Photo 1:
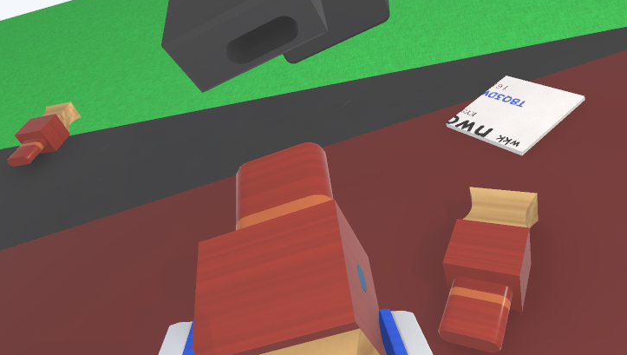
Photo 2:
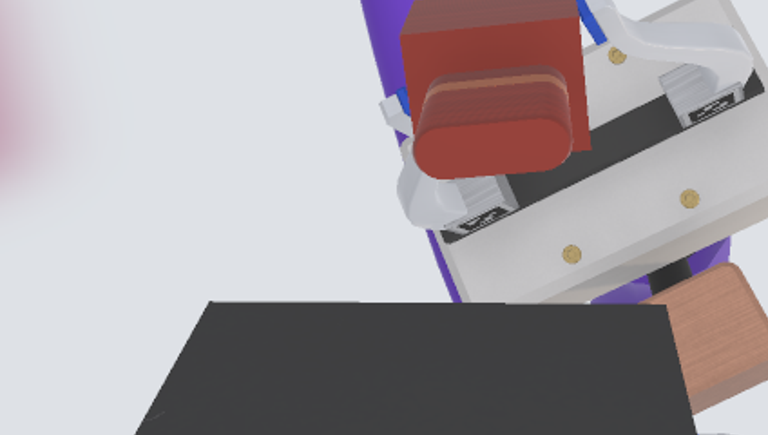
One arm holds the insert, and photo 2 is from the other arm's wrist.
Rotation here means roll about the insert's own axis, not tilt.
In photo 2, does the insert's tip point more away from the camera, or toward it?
Toward

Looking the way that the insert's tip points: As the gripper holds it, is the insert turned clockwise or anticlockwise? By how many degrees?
Anticlockwise, 22 degrees

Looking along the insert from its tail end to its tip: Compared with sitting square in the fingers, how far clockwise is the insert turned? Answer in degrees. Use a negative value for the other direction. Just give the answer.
-22
